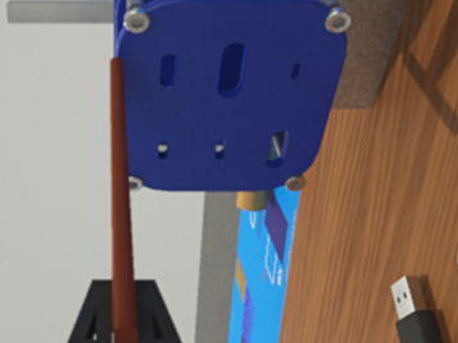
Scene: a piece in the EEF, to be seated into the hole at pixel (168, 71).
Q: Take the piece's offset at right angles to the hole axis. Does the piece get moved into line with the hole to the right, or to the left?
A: right
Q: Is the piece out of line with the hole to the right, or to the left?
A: left
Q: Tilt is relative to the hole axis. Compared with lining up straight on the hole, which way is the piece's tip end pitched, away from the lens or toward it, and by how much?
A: Away from the lens, 5°
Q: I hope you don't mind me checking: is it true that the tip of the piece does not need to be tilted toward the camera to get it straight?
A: No
